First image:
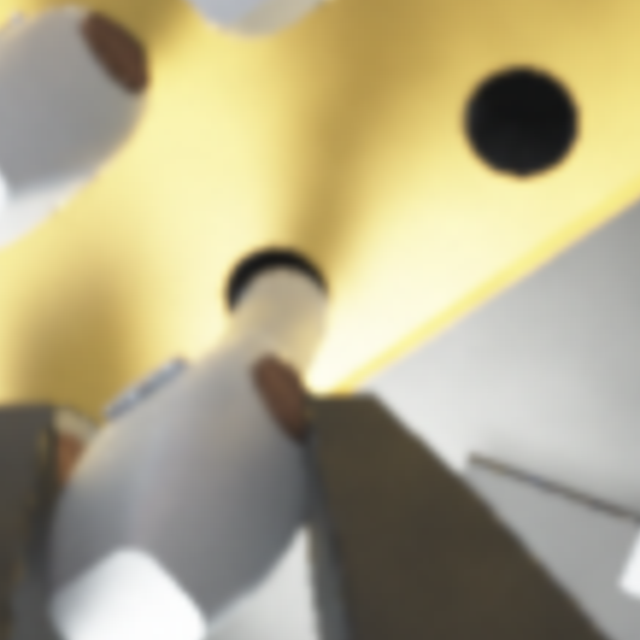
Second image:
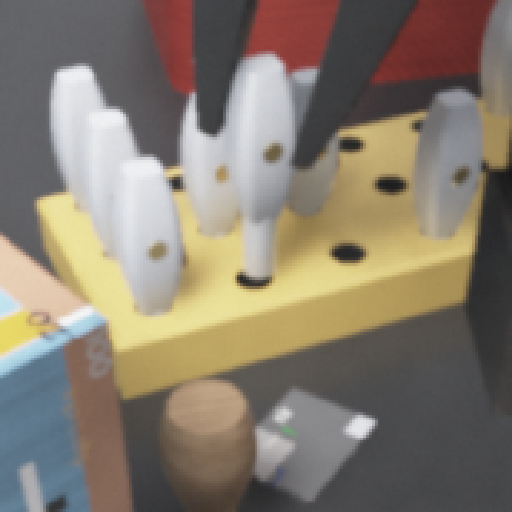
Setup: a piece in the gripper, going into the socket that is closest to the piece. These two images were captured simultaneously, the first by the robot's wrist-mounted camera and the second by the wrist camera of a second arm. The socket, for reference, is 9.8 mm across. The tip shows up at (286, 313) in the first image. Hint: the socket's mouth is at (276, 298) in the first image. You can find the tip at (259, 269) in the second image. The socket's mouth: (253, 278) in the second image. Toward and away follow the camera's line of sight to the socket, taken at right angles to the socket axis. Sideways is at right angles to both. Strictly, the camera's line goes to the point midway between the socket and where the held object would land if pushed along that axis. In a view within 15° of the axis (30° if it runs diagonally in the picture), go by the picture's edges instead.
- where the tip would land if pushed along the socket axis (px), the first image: (293, 301)
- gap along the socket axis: 3.4 mm
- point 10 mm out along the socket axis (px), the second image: (253, 247)
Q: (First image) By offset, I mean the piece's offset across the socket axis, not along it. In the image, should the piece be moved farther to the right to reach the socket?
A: No
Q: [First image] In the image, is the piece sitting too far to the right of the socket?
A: Yes
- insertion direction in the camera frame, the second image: [0.01, 0.72, 0.69]
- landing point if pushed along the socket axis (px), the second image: (259, 280)
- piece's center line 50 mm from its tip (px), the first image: (150, 569)
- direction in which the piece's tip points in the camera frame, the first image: [0.24, -0.32, 0.92]
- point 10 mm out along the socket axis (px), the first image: (253, 334)
